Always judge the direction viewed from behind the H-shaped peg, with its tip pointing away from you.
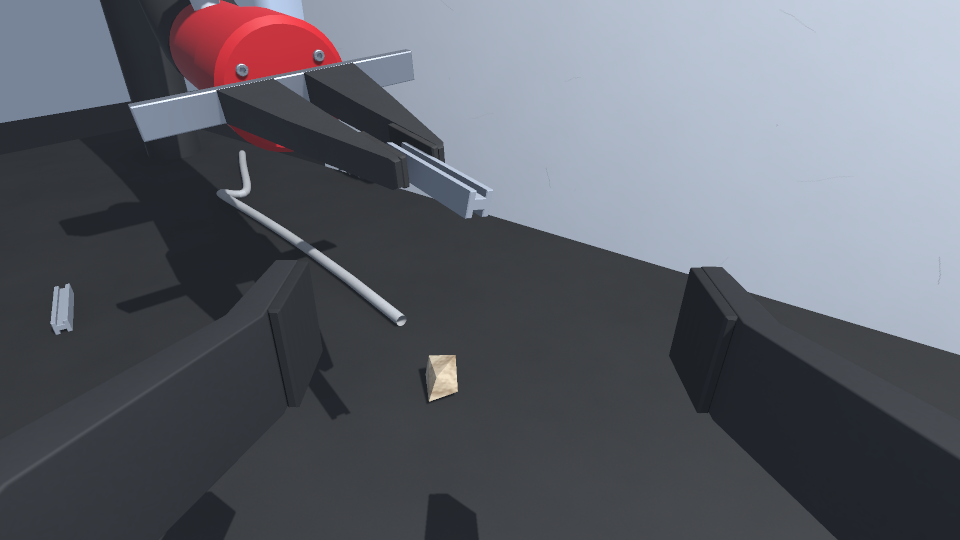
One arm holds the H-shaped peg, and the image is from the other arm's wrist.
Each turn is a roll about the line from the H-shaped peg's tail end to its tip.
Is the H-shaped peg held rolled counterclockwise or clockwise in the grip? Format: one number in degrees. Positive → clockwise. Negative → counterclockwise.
-15
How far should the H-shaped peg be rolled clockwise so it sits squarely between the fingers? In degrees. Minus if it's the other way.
+15
